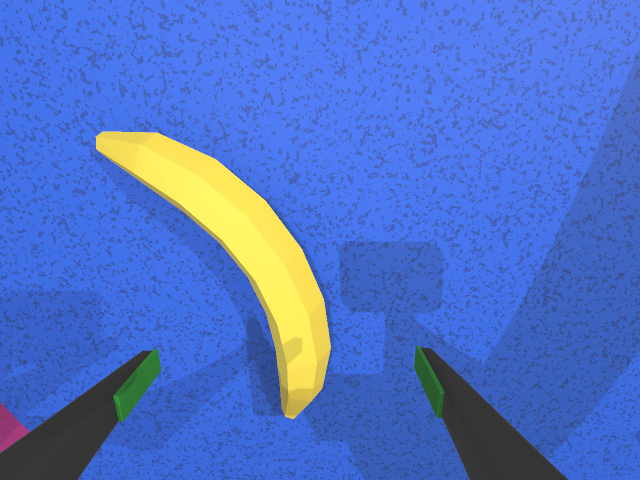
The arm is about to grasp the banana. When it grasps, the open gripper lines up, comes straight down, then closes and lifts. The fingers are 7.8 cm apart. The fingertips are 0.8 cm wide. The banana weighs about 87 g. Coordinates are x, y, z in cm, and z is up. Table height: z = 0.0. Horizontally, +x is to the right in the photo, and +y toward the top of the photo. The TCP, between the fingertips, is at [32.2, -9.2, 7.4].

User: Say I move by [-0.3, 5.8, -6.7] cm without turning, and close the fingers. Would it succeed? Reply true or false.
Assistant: false

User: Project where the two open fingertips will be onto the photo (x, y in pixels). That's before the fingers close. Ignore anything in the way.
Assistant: [208, 160] and [374, 159]
